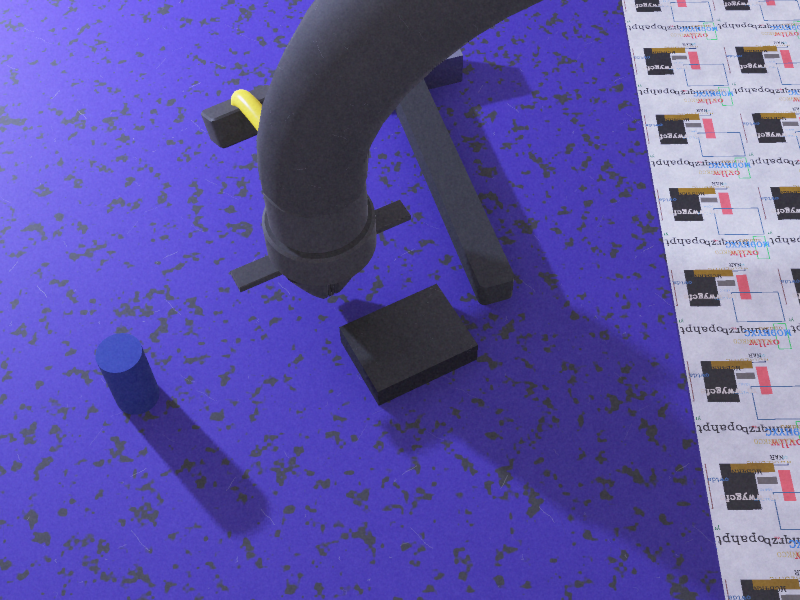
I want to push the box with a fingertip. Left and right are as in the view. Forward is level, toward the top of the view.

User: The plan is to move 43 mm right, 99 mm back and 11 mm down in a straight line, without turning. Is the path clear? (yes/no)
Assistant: no
